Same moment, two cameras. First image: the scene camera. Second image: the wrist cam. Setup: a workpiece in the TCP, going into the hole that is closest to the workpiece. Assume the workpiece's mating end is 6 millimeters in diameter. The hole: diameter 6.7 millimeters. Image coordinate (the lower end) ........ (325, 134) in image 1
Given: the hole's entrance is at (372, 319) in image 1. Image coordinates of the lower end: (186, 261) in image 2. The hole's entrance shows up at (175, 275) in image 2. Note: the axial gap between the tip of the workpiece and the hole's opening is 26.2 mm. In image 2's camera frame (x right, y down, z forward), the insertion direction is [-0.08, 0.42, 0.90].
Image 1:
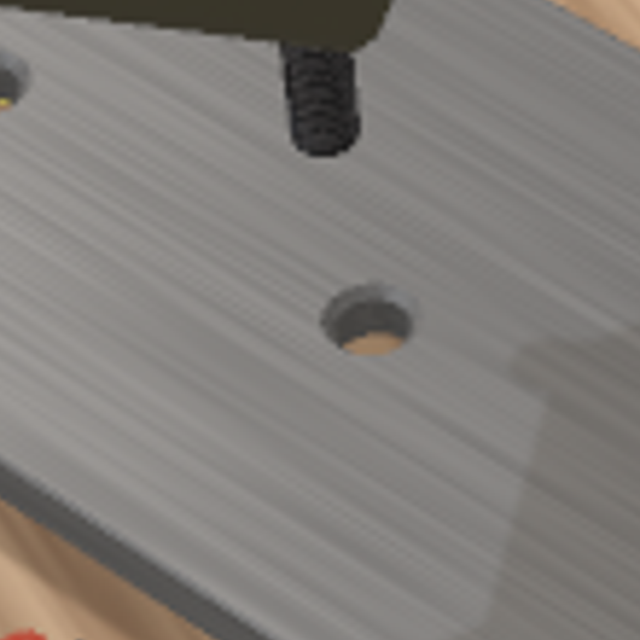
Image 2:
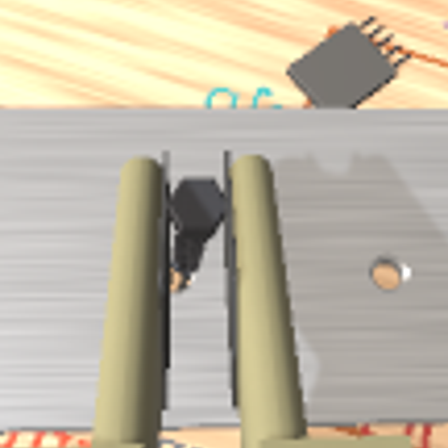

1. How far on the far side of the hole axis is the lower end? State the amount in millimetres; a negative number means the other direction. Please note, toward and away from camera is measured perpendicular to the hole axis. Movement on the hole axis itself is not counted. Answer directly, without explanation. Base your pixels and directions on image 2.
-5
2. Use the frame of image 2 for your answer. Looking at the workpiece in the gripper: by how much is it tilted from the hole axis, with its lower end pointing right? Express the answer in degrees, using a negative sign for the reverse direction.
-2
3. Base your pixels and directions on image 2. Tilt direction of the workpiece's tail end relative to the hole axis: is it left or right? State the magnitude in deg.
right, 2 degrees
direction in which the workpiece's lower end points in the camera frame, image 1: [0.08, 0.72, 0.69]
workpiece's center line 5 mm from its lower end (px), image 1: (321, 91)
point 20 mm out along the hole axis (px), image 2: (176, 247)
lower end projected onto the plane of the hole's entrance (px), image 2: (183, 297)
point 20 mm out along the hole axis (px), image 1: (356, 147)
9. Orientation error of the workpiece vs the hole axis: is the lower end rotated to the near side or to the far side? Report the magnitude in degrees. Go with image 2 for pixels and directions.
far side, 3 degrees
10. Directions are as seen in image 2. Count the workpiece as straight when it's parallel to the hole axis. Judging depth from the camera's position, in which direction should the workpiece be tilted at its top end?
Away from the camera's position
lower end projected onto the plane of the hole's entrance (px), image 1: (347, 360)
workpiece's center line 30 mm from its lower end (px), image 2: (195, 218)
